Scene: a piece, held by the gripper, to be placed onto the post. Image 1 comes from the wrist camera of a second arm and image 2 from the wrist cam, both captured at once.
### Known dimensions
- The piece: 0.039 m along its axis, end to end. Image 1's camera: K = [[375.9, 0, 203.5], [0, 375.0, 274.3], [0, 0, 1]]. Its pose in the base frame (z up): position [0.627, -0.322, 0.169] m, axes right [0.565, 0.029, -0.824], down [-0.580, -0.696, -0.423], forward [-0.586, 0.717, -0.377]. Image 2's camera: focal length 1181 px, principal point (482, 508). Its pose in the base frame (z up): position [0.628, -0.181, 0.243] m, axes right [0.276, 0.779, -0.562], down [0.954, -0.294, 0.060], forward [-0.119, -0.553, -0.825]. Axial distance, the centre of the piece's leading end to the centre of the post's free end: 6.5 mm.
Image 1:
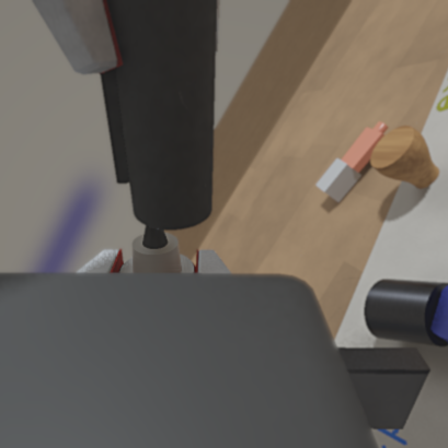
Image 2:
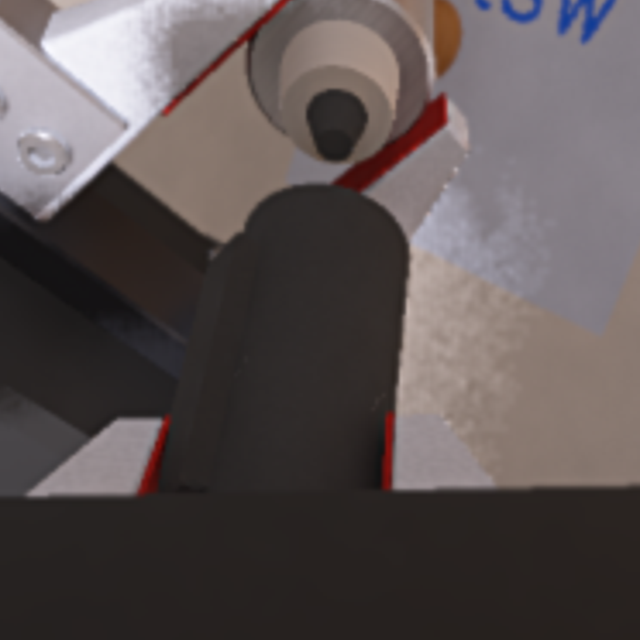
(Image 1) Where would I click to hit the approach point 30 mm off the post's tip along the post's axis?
(142, 86)
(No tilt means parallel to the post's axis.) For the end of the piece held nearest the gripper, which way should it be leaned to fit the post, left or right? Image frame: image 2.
right
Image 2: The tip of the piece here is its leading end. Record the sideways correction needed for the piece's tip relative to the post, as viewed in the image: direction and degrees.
Left, 3°
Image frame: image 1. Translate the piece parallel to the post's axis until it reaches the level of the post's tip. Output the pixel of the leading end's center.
(174, 235)
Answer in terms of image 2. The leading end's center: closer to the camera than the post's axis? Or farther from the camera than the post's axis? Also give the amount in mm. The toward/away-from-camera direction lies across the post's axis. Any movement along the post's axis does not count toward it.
8.2 mm farther
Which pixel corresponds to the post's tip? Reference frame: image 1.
(153, 223)
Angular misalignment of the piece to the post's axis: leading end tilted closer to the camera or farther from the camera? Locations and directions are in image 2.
closer
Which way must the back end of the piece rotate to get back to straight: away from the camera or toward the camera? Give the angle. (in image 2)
Toward the camera, 4°
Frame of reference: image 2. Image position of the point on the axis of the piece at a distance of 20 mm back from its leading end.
(303, 392)
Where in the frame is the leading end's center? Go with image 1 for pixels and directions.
(172, 209)
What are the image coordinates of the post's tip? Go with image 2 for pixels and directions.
(334, 145)
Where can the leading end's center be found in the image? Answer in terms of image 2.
(326, 250)
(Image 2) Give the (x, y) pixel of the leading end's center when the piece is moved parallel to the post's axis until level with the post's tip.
(330, 212)
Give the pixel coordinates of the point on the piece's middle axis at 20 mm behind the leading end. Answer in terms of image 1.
(167, 115)
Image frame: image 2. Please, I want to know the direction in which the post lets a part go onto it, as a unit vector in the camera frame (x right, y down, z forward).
[-0.03, -0.76, 0.65]
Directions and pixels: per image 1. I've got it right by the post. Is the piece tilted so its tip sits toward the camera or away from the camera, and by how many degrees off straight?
Tip away from the camera, 5°
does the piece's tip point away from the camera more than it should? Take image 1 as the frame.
yes
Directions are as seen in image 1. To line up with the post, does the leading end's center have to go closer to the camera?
no
